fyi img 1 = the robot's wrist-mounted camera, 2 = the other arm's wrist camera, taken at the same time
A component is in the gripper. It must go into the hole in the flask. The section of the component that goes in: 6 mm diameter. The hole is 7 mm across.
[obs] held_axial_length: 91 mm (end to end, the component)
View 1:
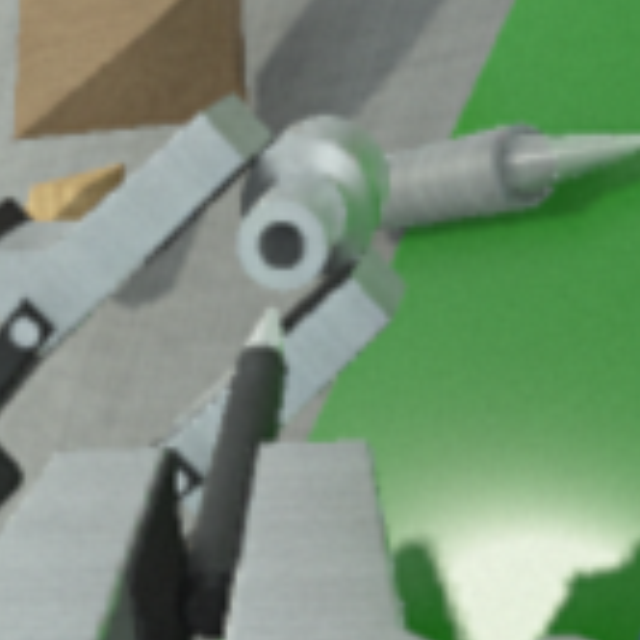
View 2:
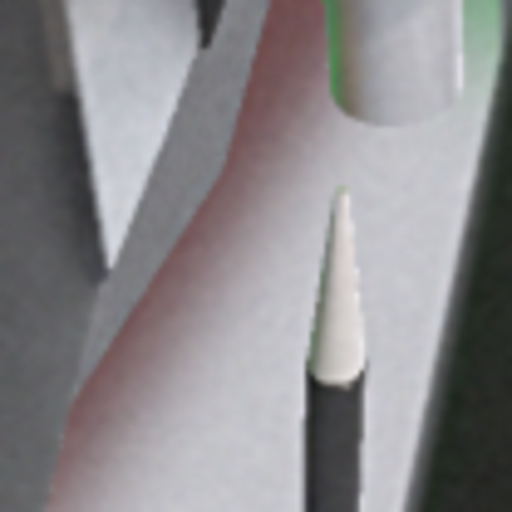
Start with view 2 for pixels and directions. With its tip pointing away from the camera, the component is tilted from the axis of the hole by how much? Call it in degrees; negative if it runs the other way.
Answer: -4
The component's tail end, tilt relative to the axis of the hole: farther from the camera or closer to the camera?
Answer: Farther
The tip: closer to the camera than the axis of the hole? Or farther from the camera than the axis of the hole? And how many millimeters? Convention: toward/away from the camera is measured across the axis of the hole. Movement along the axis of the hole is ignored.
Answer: Closer, 4 mm
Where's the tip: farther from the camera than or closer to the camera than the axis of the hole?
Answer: Closer
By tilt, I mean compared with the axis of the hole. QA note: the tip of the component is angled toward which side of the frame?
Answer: Right
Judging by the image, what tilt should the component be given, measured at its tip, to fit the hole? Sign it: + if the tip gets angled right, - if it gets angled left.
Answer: -4°
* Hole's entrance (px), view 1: [281, 245]
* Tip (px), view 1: [273, 311]
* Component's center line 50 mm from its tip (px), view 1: [247, 438]
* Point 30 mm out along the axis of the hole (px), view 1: [245, 294]
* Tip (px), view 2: [341, 189]
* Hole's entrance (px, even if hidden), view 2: [396, 83]
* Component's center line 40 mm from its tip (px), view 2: [333, 448]
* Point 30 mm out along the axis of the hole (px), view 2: [408, 306]
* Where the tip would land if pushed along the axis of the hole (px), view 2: [335, 116]
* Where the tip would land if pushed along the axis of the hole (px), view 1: [282, 296]
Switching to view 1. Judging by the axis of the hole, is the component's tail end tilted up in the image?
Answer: No
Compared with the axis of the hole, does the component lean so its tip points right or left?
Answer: Left
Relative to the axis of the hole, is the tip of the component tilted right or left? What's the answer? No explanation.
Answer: Left
